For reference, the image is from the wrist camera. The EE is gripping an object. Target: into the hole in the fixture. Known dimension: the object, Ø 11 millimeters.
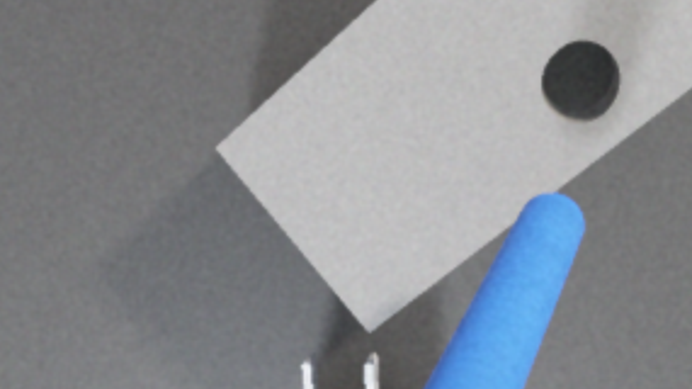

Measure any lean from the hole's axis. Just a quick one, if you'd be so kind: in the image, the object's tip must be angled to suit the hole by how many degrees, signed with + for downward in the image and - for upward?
+8°

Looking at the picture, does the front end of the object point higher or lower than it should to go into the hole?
higher

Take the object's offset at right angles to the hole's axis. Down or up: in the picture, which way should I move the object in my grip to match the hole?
up

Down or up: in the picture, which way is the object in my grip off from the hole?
down

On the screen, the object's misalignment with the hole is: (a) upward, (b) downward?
(b) downward

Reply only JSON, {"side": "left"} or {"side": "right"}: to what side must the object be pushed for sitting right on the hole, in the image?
{"side": "right"}

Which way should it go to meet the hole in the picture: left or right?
Right

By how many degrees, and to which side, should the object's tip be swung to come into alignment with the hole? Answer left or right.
9 degrees, left

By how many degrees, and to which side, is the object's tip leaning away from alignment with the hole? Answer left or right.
9 degrees, right
